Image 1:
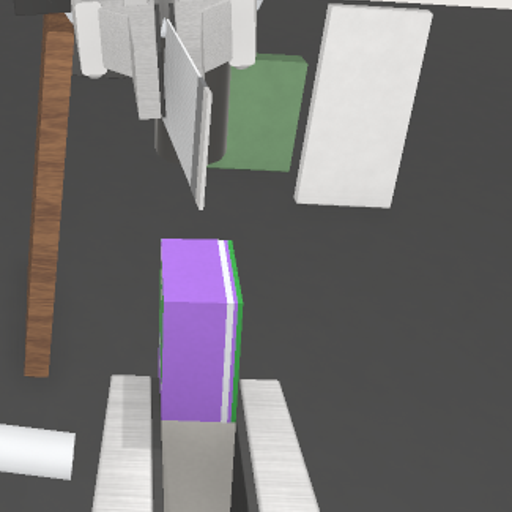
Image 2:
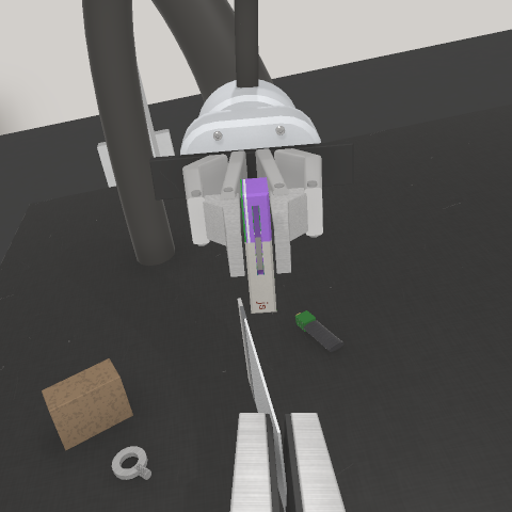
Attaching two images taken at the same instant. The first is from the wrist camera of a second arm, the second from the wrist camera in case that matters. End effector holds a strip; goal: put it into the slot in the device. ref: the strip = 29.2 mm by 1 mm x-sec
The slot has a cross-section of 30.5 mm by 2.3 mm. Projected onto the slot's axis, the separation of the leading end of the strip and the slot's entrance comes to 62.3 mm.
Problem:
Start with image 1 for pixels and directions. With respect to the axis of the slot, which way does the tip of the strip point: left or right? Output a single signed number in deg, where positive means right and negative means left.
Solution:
9
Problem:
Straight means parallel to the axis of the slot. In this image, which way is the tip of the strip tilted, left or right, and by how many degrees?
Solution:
Right, 9 degrees
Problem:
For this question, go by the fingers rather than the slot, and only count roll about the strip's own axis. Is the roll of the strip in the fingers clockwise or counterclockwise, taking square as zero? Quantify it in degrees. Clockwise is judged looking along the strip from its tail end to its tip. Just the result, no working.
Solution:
6 degrees counterclockwise
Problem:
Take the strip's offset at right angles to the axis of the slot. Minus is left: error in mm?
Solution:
6.7 mm
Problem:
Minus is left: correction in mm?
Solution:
-6.7 mm
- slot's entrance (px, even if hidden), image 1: x=192, y=344
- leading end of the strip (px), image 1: x=205, y=153
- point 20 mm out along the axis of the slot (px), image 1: x=185, y=270
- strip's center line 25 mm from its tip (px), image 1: x=183, y=107
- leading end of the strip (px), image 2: x=244, y=339
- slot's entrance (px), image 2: x=258, y=241
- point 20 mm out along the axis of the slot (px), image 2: x=260, y=268
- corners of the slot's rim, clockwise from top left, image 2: x=252, y=206, x=258, y=206, x=263, y=274, x=258, y=275
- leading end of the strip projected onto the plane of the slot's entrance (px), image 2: x=241, y=239
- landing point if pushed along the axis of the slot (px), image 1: x=233, y=339
